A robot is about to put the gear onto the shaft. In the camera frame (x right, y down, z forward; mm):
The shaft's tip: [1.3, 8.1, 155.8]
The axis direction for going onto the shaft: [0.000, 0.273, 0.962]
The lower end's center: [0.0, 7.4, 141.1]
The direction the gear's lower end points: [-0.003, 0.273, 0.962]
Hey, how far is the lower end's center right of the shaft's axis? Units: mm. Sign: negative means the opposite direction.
-1
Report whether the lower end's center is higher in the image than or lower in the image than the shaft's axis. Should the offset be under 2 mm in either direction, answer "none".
Lower
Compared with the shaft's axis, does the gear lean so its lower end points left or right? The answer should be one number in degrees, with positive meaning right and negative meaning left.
0
